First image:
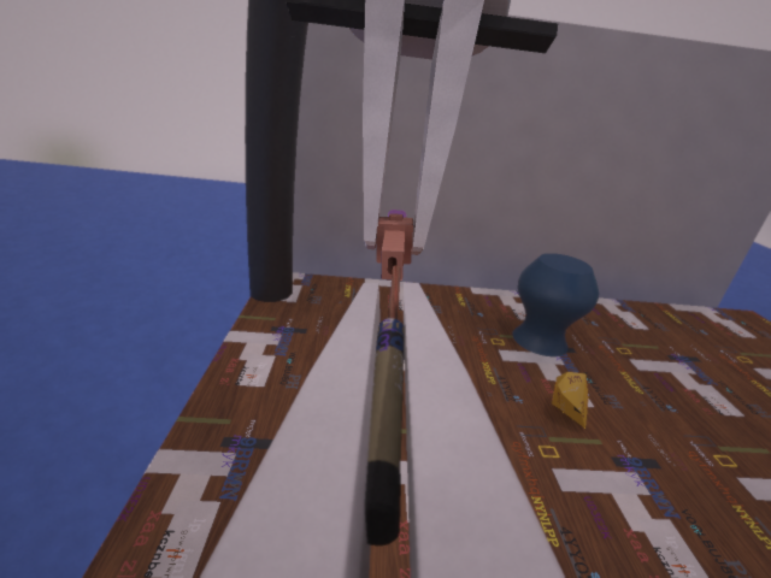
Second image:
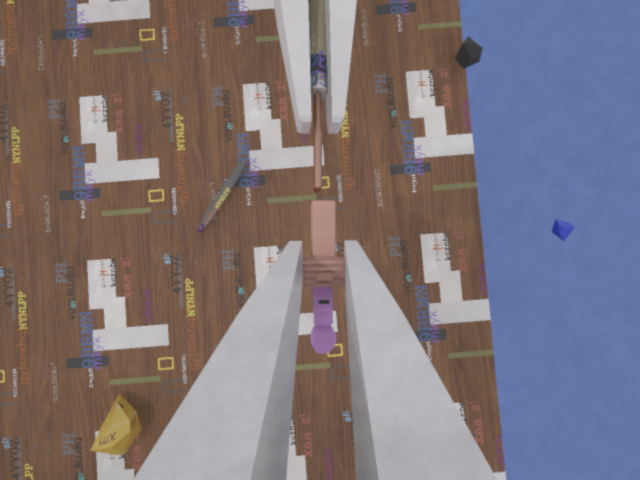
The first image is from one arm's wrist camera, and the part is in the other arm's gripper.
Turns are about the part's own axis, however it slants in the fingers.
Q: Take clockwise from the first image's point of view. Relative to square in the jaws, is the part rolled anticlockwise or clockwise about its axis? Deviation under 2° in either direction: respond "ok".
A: anticlockwise

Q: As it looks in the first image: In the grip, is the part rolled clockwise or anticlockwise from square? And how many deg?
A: 5° anticlockwise
